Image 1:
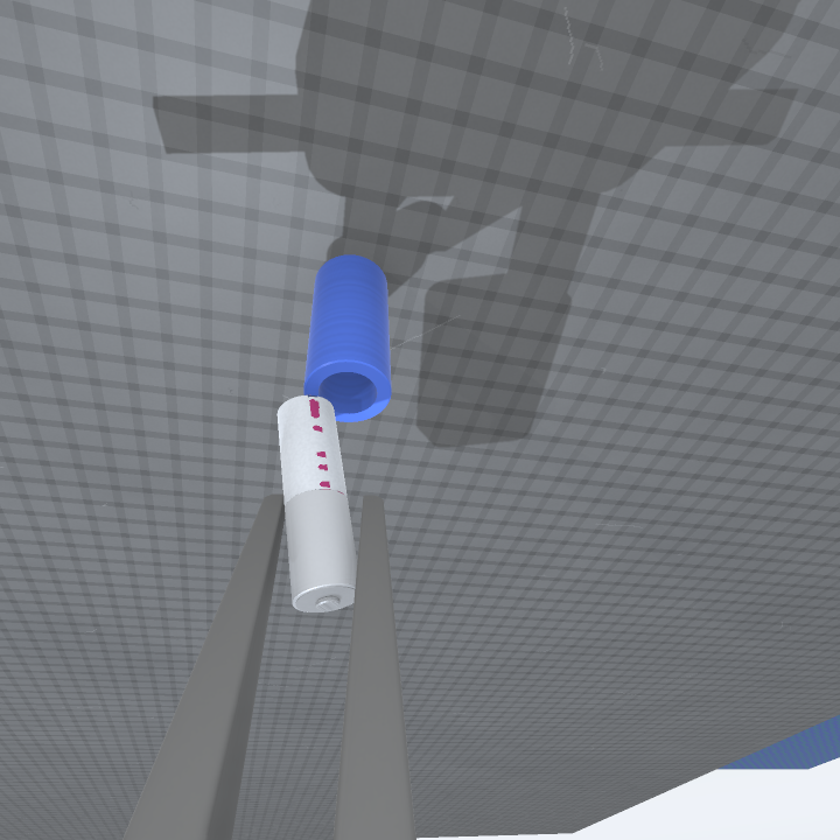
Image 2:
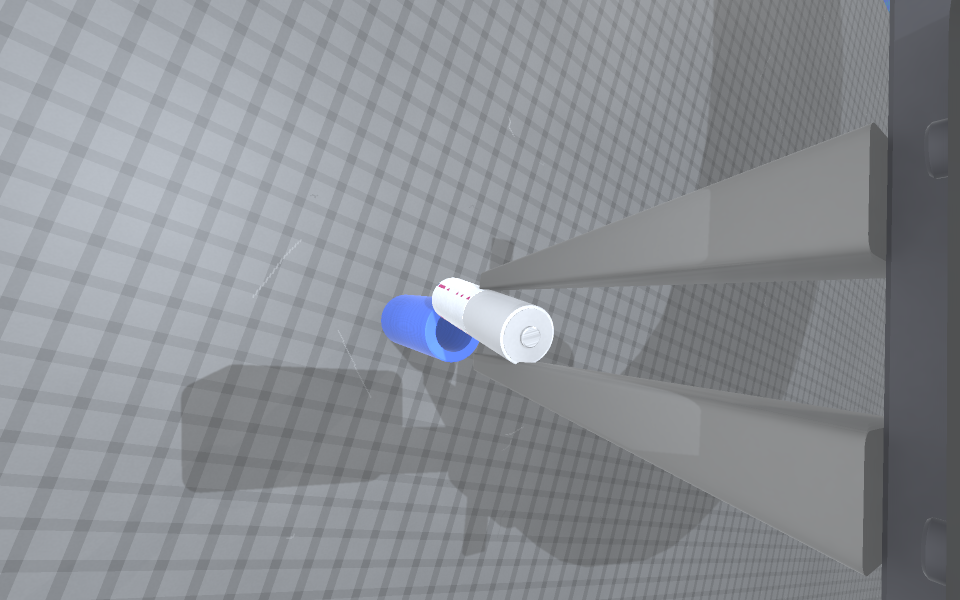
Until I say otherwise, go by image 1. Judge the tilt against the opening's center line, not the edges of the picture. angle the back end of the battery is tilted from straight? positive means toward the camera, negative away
-4°

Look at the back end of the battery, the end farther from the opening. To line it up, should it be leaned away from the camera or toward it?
Toward it

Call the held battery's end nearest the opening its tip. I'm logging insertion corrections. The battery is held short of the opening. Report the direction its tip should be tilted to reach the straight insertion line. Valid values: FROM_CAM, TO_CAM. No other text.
FROM_CAM

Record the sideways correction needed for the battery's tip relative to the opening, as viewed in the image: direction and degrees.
Right, 9°

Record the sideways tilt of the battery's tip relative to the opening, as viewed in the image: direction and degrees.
Left, 9°

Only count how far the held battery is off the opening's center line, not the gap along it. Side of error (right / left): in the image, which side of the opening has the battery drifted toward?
Left

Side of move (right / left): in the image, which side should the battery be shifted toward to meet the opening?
Right

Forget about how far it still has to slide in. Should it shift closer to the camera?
Yes

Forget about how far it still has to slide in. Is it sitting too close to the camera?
No

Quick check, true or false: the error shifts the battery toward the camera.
False
